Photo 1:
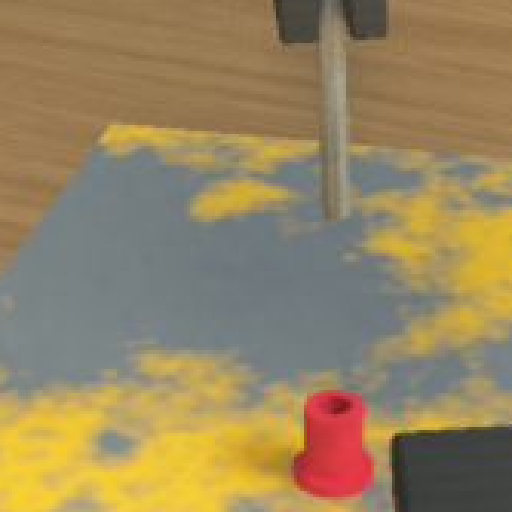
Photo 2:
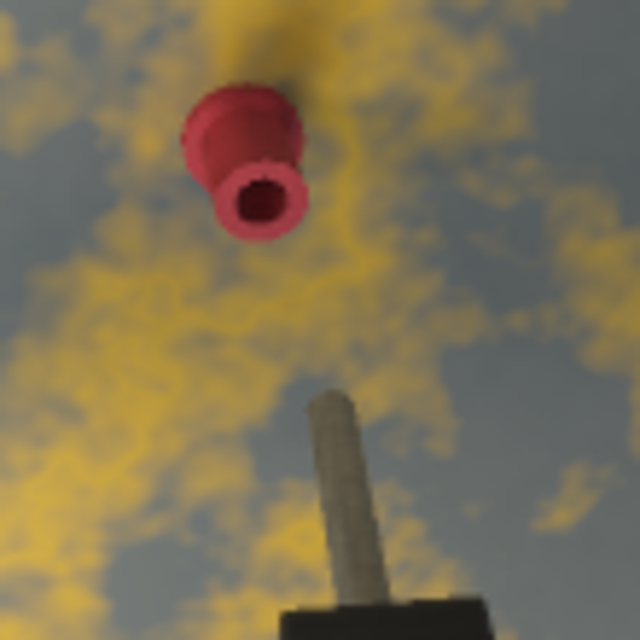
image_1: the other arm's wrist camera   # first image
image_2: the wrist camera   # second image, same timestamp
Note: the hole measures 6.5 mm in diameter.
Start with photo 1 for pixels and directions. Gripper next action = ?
Swing the held workpiece's back end 5 degrees away from the camera, pivoting on its tip. Then slide it straight in.
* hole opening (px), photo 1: [334, 405]
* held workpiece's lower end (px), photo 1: [335, 213]
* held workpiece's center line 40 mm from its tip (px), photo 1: [329, 9]
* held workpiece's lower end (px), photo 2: [331, 410]
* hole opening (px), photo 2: [261, 202]
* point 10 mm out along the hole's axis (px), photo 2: [275, 247]
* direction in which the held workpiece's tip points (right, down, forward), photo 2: [-0.08, -0.43, 0.90]
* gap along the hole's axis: 40.4 mm
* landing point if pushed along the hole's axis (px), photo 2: [265, 201]
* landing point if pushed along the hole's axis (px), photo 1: [333, 404]

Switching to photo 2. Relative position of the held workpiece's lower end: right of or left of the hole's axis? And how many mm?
right, 0.5 mm
